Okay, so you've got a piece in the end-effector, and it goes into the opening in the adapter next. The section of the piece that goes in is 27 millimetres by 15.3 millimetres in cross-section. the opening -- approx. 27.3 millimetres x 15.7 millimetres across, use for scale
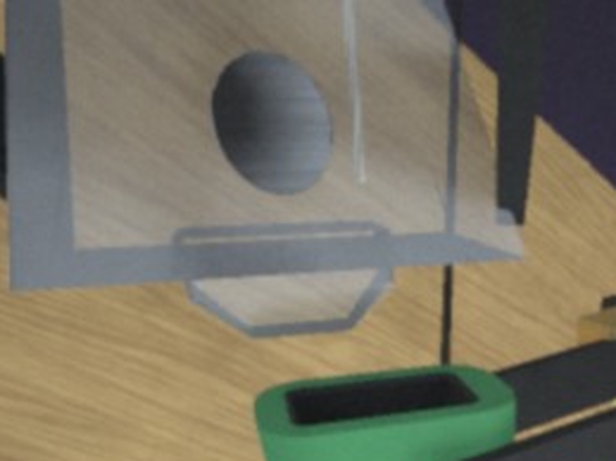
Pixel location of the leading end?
(300, 328)
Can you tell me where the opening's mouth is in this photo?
(380, 396)
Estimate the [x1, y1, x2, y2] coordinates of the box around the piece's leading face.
[248, 318, 353, 339]
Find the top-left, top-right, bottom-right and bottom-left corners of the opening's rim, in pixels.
(288, 391), (448, 372), (477, 401), (297, 425)
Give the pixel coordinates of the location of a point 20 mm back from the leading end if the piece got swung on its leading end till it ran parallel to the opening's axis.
(270, 164)
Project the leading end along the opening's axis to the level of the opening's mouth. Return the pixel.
(313, 397)
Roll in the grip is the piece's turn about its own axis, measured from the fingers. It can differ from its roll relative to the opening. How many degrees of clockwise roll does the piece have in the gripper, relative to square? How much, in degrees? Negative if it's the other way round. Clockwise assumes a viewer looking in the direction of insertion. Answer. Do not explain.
-20
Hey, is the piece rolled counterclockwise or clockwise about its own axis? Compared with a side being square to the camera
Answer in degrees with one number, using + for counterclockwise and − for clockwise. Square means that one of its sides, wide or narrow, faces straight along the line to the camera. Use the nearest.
3
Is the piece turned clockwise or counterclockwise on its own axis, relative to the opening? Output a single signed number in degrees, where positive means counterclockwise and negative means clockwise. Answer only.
0
